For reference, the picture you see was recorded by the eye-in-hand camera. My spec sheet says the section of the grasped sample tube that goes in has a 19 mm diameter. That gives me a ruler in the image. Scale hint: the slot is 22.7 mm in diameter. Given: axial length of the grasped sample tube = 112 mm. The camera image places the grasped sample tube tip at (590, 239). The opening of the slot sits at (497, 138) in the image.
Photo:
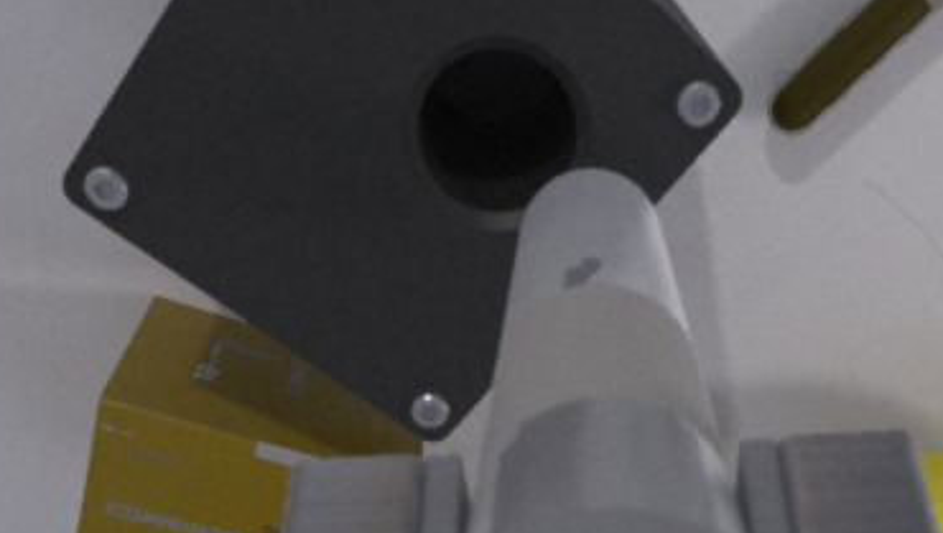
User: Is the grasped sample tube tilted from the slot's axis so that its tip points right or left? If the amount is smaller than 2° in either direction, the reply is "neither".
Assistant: right

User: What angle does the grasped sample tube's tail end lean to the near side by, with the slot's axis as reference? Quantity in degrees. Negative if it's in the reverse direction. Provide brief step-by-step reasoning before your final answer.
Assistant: If it were straight, the grasped sample tube would be seen about 21° from end-on
It's seen about 14° from end-on
Its tail end leans 21 - 14 = 7° to the near side, so its tip points to the far side
Answer: 7

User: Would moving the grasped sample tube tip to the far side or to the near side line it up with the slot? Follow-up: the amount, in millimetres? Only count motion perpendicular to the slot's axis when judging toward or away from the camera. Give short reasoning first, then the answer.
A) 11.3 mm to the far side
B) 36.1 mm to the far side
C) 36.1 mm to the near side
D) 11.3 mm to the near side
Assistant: Tip at (590, 239), slot at (497, 138)
Gap along the axis ≈ 14.6 mm
Pushed straight in, it lands at (581, 203)
Its miss has a component of 79.3 px to the far side
Scale that way ≈ 7.03 px/mm
Offset = 79.3 / 7.03 = 11.3 mm
Answer: D

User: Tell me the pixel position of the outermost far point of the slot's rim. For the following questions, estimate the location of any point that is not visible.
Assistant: (512, 216)

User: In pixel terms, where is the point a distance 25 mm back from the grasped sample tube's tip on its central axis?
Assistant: (592, 292)

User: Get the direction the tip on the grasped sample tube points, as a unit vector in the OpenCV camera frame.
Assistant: [0.01, -0.49, 0.87]

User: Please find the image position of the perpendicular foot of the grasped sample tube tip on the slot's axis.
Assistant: (500, 170)

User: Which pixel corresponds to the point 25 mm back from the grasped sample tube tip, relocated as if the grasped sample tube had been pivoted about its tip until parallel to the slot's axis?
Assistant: (608, 316)
